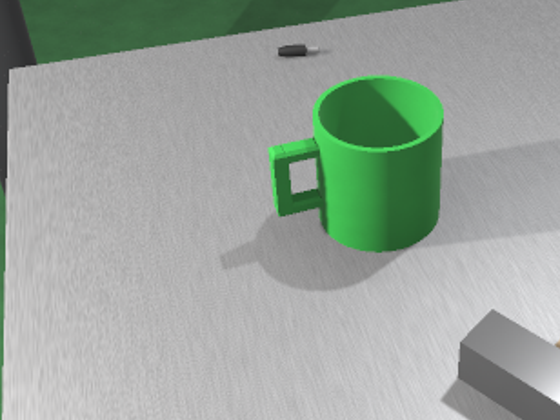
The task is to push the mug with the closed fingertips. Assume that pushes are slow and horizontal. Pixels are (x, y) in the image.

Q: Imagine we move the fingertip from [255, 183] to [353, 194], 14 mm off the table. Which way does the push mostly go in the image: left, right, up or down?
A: right

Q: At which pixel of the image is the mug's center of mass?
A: [369, 172]

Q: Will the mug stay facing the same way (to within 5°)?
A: Yes
